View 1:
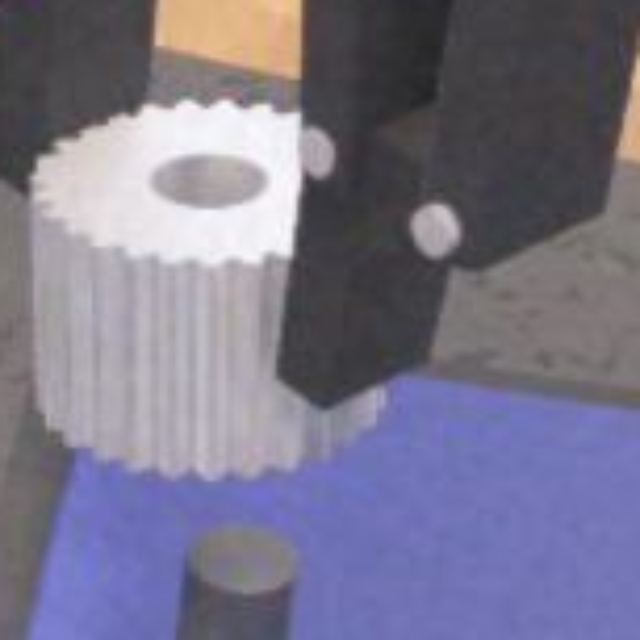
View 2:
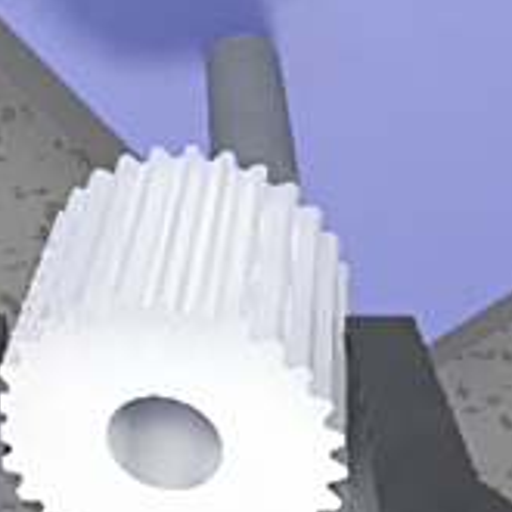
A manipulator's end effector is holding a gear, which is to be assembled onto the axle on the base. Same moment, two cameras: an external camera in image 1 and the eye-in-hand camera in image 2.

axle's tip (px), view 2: [256, 195]
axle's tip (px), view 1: [242, 557]
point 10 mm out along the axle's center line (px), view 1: [252, 476]
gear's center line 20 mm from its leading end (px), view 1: [209, 209]
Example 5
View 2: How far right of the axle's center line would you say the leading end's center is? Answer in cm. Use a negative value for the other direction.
-0.77
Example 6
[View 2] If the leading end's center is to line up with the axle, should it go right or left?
right
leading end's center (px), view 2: [196, 276]
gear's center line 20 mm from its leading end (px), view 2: [169, 418]
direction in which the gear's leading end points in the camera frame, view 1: [0.02, 0.87, 0.49]
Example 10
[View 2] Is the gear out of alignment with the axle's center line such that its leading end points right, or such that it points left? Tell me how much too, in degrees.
right, 9°
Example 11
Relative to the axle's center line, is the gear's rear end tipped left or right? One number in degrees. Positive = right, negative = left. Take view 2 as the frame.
-9
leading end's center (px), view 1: [208, 391]
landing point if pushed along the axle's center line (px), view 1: [194, 514]
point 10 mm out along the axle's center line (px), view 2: [262, 250]
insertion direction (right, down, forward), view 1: [-0.06, 0.80, 0.60]
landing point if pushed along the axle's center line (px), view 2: [193, 190]
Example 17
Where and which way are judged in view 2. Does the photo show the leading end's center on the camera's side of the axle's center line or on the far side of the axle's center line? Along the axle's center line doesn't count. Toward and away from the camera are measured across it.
camera's side
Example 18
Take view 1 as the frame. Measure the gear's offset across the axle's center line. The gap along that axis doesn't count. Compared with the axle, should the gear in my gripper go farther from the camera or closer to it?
It should go closer to the camera.
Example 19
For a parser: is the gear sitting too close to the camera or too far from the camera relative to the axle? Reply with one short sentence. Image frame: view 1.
It is too far from the camera.
